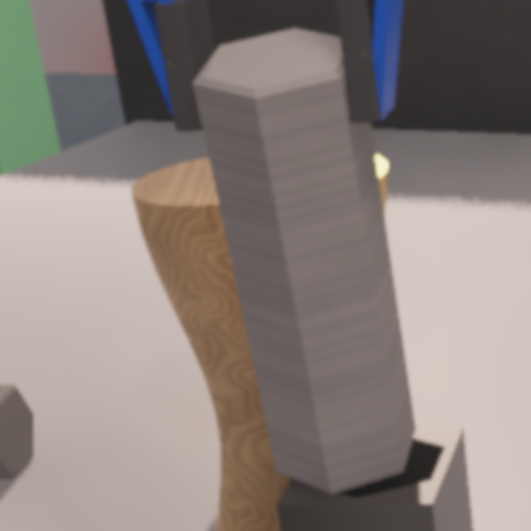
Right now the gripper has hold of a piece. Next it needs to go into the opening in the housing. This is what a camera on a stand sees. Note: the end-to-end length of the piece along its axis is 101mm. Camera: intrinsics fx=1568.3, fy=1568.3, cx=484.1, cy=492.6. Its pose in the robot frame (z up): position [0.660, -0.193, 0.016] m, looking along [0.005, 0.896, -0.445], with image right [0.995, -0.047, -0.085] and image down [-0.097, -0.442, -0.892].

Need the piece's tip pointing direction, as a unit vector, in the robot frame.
[0.02, 0.17, -0.99]
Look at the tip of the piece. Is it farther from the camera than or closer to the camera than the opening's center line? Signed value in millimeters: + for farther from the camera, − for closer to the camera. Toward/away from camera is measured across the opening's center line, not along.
1.1
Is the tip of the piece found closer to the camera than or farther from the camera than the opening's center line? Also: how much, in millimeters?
Farther, 1.1 mm
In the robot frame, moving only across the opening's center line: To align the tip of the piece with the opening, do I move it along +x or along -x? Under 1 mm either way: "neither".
+x
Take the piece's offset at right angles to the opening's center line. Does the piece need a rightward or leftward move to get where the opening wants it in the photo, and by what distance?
Rightward, 5.9 mm
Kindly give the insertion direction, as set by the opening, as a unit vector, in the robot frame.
[0.00, 0.00, -1.00]
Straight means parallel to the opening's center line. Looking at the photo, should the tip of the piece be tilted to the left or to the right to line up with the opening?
To the left.
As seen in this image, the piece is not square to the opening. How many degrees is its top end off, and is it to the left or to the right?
2 degrees, to the left
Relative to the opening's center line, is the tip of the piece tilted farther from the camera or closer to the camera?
Farther
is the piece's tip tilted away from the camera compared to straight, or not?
yes
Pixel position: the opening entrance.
(373, 463)
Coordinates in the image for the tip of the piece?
(347, 453)
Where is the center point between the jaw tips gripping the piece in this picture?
(286, 118)
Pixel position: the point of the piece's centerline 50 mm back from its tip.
(315, 274)
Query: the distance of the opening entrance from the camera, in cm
38.8 cm
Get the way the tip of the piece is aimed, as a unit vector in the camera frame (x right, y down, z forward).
[0.10, 0.80, 0.59]
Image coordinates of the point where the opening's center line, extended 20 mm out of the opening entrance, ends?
(363, 388)
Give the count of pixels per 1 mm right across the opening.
4.1
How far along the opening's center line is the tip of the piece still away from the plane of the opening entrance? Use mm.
3.0 mm
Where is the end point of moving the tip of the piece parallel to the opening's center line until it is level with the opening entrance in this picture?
(349, 464)
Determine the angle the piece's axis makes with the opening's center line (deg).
10 degrees
